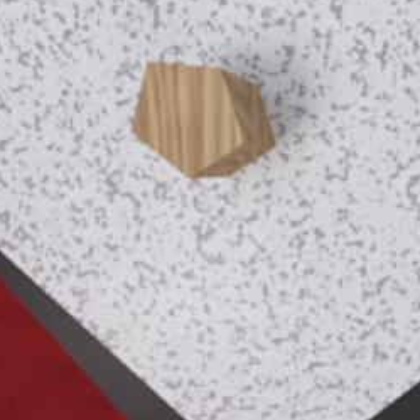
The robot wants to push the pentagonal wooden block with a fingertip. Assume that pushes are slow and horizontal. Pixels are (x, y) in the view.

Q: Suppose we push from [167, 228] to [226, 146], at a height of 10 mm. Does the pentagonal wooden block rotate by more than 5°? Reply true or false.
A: true
